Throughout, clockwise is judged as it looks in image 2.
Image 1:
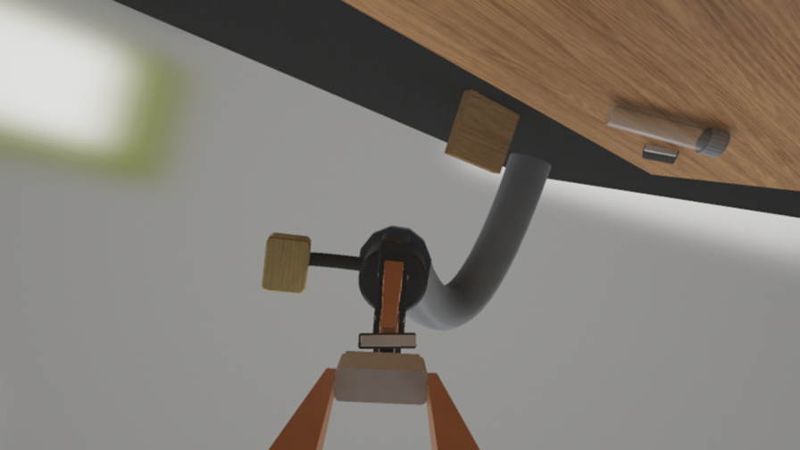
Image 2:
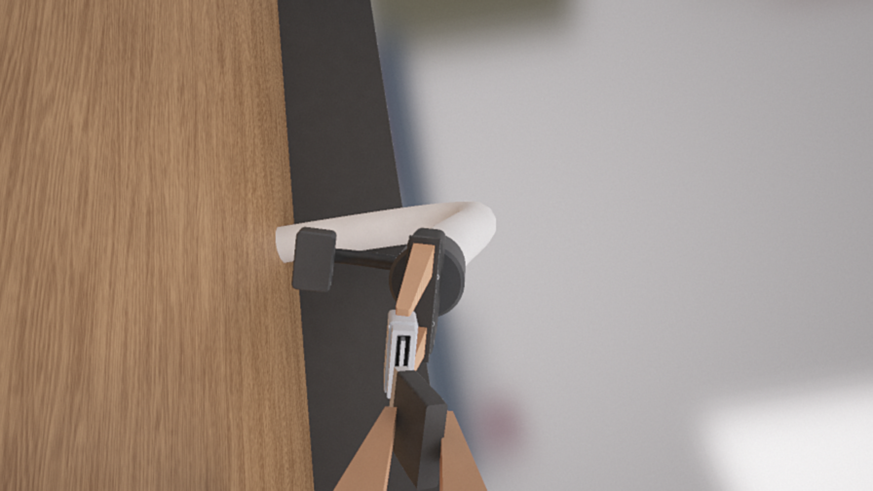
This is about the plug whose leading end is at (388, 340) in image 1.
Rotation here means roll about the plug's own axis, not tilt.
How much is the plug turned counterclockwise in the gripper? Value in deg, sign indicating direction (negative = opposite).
-2.8

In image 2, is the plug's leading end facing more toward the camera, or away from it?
Away
